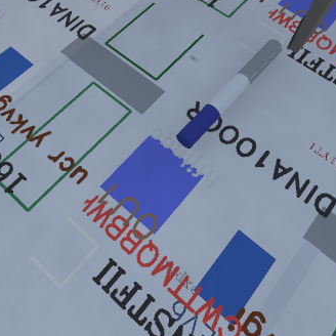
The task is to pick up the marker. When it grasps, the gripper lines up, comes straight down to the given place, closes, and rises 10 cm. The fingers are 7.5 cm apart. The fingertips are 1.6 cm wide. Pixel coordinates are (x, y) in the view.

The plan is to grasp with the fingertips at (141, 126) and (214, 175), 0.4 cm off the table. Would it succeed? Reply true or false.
false
